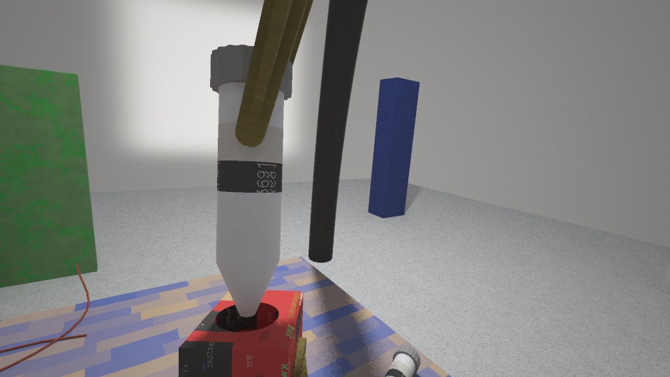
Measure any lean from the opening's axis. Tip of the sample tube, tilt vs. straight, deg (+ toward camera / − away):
2°
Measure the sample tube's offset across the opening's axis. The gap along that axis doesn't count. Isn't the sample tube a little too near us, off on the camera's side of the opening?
Yes
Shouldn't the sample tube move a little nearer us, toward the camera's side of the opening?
No
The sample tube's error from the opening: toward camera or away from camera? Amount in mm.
Toward camera, 2 mm.
